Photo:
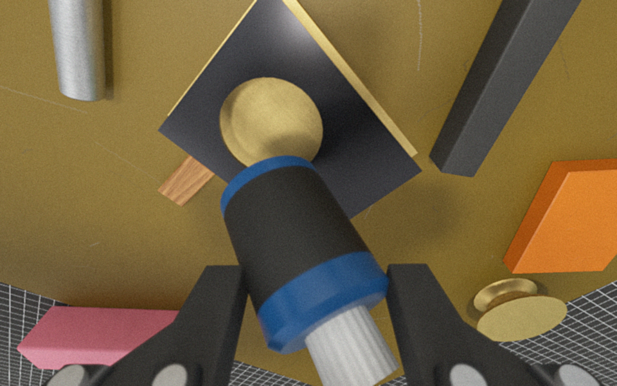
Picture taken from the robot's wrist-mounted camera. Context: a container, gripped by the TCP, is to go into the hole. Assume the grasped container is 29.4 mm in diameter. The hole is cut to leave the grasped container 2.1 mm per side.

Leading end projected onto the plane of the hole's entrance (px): (275, 160)
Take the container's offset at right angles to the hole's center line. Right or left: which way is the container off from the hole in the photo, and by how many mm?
Right, 4.0 mm
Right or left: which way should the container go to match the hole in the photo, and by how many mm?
Left, 4.0 mm
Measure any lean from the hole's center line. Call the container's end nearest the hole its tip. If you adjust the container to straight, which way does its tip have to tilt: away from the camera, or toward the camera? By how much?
Away from the camera, 9 degrees
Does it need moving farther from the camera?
No.
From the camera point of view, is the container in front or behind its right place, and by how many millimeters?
Behind, 9.6 mm
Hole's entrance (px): (271, 132)
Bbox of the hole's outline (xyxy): [219, 78, 322, 176]
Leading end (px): (269, 189)
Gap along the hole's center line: 18.2 mm
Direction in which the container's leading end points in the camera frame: [-0.43, -0.72, 0.54]
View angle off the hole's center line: 24°
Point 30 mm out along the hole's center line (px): (255, 181)
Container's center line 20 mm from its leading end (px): (297, 246)
